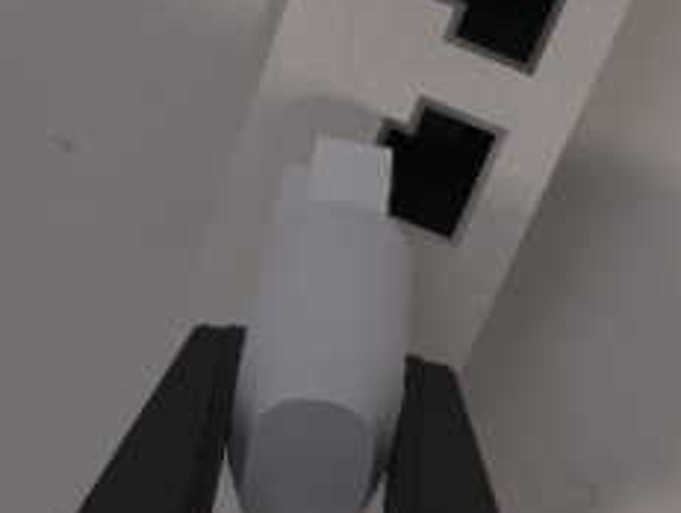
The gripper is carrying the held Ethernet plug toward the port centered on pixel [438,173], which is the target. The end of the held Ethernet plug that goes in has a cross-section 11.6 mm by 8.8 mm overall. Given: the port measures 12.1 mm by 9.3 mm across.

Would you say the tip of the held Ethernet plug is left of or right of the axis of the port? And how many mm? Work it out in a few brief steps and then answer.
Leading end at (344, 197), port at (438, 173)
Gap along the axis ≈ 8.7 mm
Pushed straight in, it lands at (362, 154)
Its miss has a component of 78.0 px left
Scale that way ≈ 10.83 px/mm
Offset = 78.0 / 10.83 = 7.2 mm
=> Left, 7.2 mm

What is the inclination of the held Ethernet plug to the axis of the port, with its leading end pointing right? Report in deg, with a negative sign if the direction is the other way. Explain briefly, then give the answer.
Leading end at (344, 197)
30 mm back along its center line: (315, 408)
If it were straight, that would be at (263, 388)
The difference has a component of 56.2 px right
At about 13.76 px/mm, that's 56.2 / 13.76 = 4.1 mm
Its rear end leans asin(4.1 / 30) = 8° that way, so its leading end points left
=> -8

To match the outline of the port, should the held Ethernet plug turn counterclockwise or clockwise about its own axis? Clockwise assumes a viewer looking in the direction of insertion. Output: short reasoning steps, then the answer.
Across its leading end, its midline runs from (294, 188) to (393, 206)
Matched to the port, that would run from (296, 182) to (391, 212)
So it's rolled about 9° counterclockwise
=> Clockwise

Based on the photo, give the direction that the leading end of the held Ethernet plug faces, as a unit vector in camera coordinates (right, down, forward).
[0.00, -0.50, 0.87]

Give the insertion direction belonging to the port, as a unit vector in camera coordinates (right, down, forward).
[0.13, -0.45, 0.88]

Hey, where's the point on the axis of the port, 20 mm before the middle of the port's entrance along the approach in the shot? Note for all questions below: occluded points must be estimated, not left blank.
(402, 283)

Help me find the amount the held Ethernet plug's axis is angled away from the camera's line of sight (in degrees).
31°
